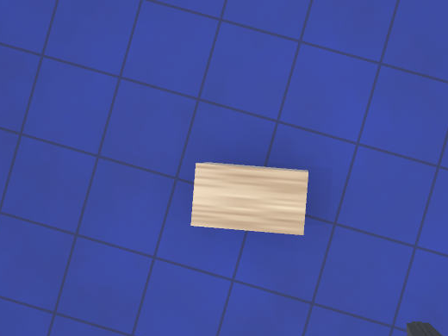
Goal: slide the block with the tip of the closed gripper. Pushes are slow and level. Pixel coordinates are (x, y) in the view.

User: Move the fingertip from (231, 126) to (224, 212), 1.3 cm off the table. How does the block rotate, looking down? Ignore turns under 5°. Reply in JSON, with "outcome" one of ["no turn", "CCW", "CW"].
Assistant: {"outcome": "CCW"}
